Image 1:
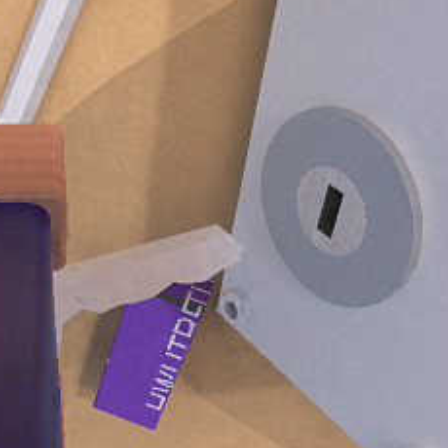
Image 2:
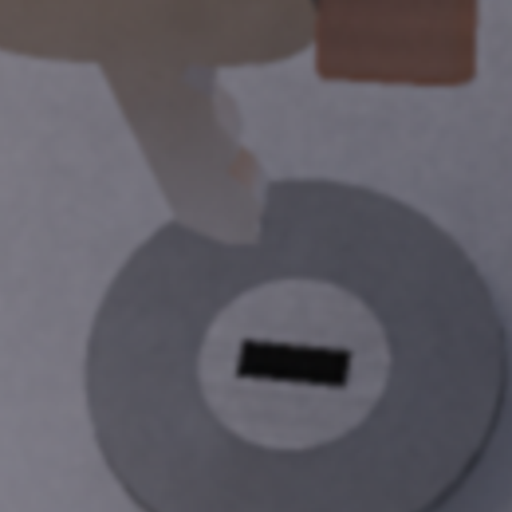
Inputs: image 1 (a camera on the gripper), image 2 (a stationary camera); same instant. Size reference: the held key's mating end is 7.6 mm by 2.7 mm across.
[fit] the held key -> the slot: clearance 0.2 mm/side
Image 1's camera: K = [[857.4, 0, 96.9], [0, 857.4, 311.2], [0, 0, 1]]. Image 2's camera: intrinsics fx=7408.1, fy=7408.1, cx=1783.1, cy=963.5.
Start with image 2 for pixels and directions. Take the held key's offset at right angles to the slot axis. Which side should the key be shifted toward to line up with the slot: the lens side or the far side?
the lens side
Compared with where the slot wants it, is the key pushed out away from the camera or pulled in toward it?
Pushed out
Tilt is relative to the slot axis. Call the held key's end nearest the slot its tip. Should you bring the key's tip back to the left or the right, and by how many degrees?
The left, 4°
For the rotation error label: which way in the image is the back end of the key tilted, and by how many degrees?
Left, 4°
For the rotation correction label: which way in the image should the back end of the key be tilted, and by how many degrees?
Right, 4°
